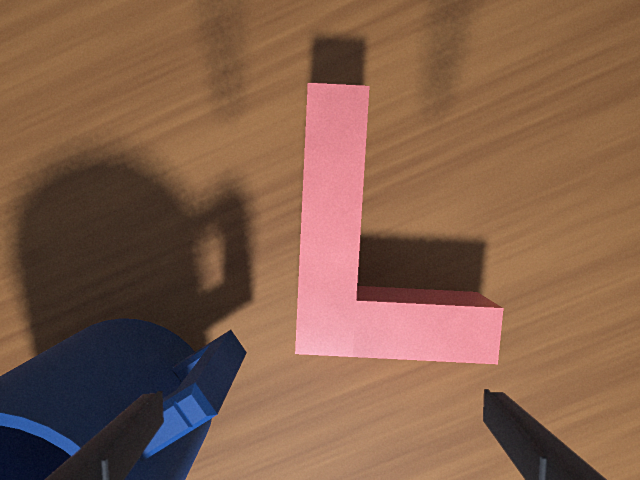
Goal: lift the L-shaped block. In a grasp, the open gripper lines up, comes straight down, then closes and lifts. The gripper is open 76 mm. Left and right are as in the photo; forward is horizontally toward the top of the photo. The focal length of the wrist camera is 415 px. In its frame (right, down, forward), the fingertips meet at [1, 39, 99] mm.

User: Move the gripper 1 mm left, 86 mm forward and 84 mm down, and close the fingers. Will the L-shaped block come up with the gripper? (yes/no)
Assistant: yes

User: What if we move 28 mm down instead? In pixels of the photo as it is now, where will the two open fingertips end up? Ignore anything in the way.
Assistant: [198, 360] and [447, 358]

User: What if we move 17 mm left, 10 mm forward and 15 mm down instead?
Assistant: [121, 345] and [401, 343]

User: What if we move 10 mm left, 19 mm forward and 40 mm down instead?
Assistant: [177, 291] and [408, 289]

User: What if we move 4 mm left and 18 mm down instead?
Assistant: [172, 374] and [442, 372]
